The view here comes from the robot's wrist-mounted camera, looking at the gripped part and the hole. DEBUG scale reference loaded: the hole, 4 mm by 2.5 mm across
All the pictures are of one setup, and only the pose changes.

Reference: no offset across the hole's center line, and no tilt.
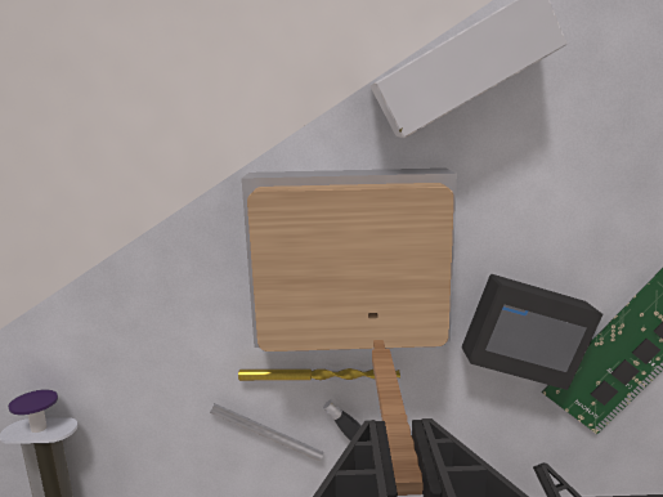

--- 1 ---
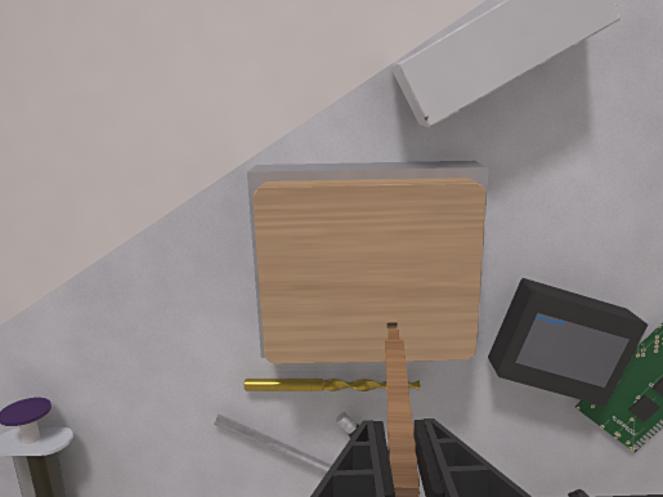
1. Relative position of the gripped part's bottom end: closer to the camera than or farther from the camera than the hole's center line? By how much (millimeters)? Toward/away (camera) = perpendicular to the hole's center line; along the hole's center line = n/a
farther, 0.1 mm

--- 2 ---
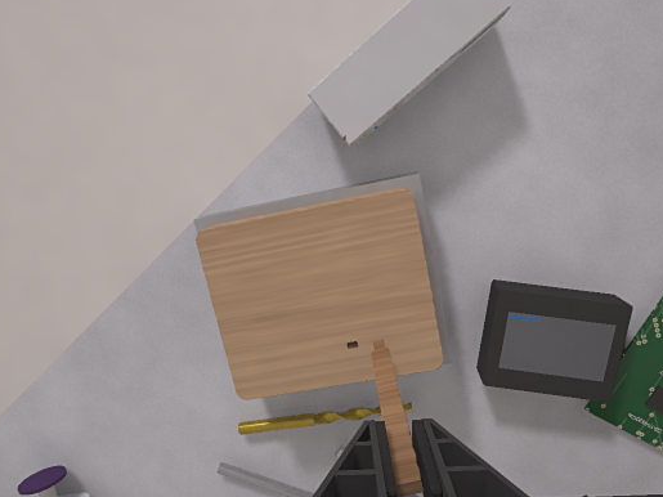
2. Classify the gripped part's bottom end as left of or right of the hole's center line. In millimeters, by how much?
right, 9.0 mm
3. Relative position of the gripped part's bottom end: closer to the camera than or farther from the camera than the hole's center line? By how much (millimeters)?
closer, 2.8 mm

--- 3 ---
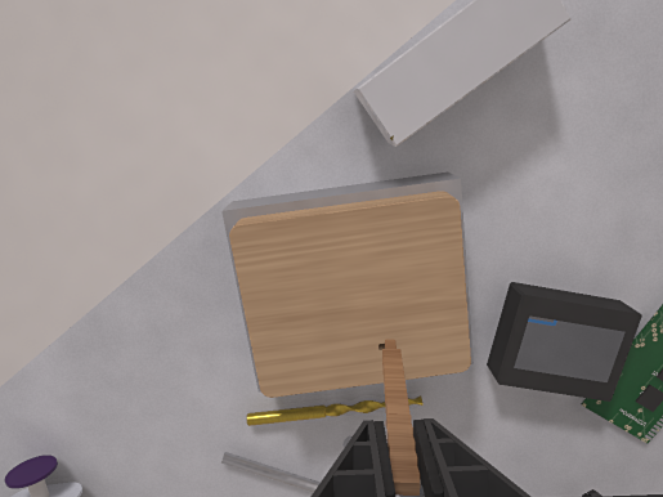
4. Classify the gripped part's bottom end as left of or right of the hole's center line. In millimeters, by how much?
right, 2.6 mm
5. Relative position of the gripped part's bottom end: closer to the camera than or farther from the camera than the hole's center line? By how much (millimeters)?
closer, 2.0 mm

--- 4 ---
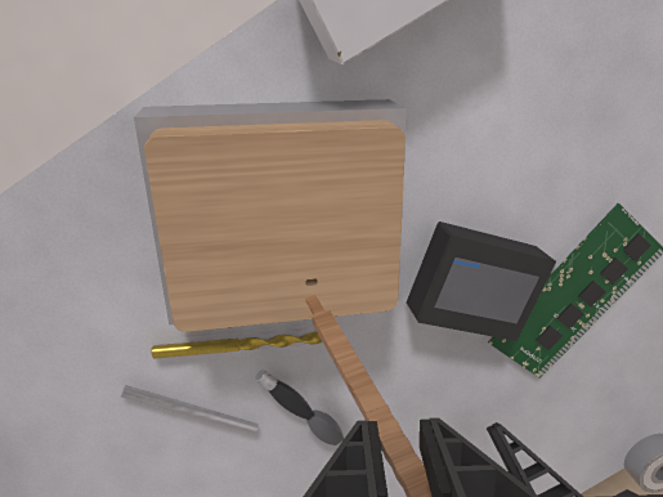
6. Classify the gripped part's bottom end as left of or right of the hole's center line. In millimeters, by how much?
left, 1.9 mm
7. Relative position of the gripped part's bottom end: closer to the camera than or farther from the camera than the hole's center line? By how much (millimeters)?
farther, 1.9 mm
